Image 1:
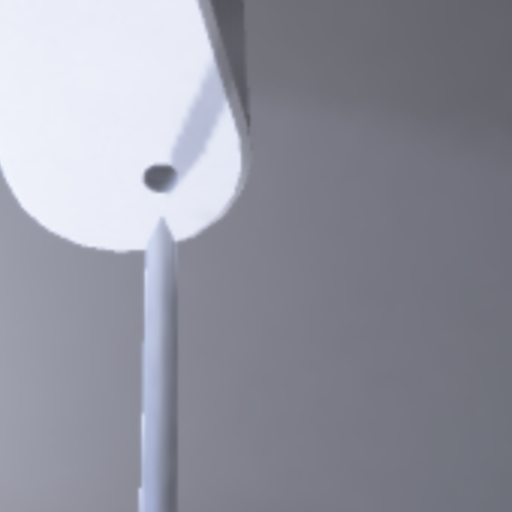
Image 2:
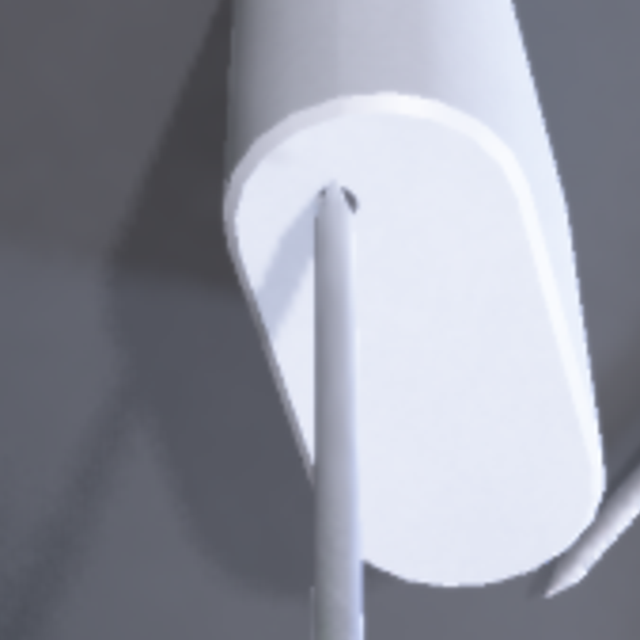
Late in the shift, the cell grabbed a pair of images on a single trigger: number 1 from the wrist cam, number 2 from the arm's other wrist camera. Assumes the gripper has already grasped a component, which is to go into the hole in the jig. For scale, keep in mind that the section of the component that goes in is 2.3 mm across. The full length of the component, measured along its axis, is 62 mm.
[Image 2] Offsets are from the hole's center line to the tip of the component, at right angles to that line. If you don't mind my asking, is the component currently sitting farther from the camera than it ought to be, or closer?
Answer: closer

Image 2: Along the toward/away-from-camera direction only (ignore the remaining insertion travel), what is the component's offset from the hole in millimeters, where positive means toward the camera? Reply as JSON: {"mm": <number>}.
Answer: {"mm": 2.7}
